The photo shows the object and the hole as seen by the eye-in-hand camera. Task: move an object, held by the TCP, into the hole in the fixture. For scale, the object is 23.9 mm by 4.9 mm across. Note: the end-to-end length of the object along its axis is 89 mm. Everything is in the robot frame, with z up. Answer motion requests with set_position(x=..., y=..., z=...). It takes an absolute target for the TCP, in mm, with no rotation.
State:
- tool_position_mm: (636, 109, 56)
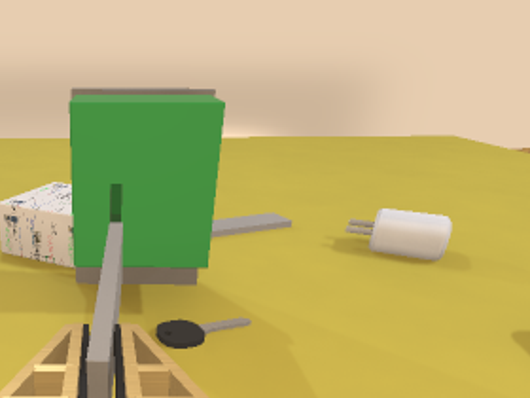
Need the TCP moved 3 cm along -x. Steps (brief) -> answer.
Now at (636, 109, 56)
Move by (-30, 0, 0)
x: 636 - 30 = 606
y: 109 + 0 = 109
z: 56 + 0 = 56
Answer: set_position(x=606, y=109, z=56)
